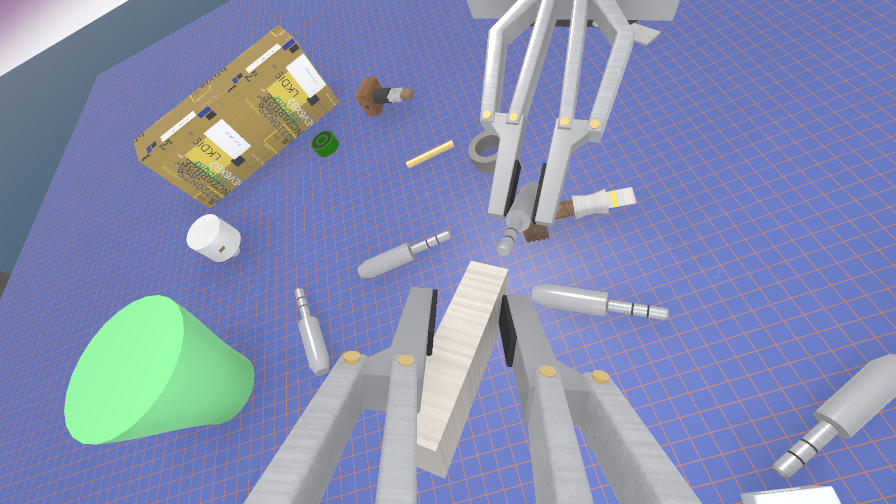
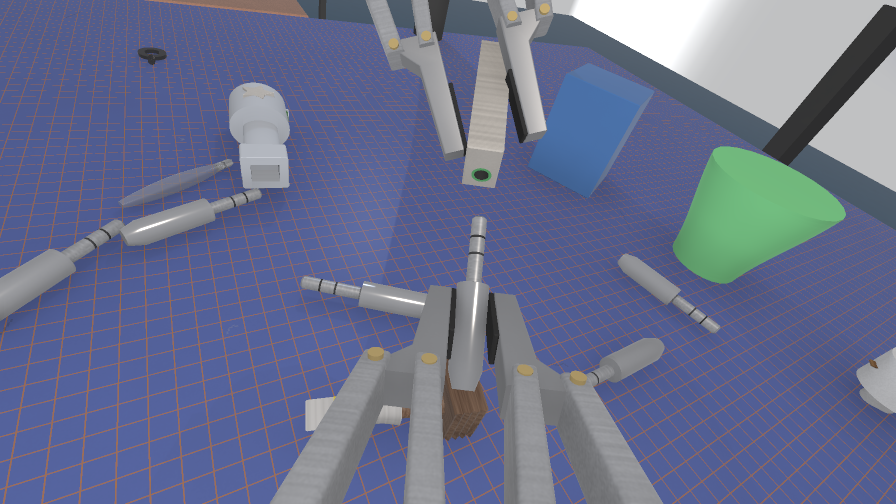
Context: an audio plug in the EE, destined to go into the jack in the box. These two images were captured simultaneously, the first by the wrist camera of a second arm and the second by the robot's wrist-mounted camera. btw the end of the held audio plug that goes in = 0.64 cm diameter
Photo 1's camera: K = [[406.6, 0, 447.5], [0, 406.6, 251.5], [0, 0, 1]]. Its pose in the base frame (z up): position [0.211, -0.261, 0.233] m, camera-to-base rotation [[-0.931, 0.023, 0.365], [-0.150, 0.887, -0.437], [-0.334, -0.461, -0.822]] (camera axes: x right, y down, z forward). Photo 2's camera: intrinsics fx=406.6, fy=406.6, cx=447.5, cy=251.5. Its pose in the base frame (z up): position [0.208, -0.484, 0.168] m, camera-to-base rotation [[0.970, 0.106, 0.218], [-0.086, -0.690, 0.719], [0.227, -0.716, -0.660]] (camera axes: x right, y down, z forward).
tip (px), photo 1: (502, 251)
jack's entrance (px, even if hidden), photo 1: (489, 289)
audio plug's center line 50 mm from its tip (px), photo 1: (526, 204)
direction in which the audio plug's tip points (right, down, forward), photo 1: [-0.37, 0.54, -0.76]
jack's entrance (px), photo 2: (481, 175)
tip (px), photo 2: (479, 217)
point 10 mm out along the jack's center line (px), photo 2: (479, 192)
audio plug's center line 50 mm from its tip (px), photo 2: (468, 334)
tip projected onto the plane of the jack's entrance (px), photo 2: (484, 175)
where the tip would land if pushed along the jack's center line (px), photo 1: (486, 288)

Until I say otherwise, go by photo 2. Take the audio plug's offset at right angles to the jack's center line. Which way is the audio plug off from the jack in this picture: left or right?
right

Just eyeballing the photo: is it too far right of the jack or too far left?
It's too far right.

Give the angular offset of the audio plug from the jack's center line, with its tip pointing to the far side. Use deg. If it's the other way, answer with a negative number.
-11

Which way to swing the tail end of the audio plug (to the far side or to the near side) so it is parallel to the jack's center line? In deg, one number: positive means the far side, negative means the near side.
-11

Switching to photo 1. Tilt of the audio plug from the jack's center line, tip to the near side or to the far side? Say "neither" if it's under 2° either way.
near side
